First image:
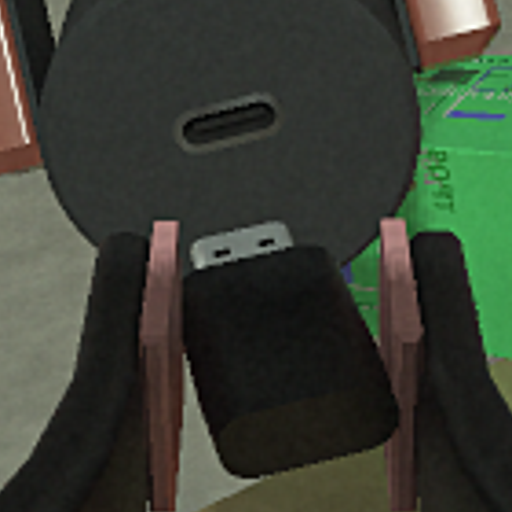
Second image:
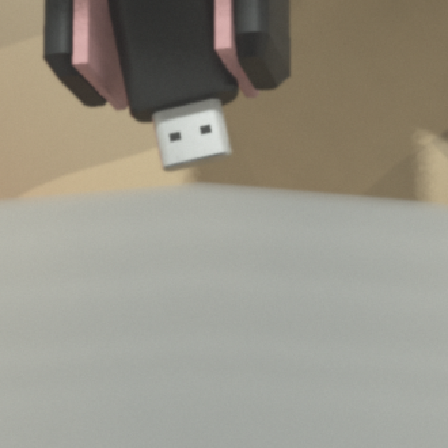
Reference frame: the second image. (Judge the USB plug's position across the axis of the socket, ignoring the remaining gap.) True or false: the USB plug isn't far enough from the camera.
False
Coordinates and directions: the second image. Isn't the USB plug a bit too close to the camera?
No
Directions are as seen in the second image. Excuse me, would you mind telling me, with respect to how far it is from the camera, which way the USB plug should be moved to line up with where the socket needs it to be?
Nearer the camera
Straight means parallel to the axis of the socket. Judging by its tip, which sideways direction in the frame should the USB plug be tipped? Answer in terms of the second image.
Left
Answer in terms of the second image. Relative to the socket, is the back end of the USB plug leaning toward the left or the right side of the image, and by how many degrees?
Toward the left side, 11.4 degrees
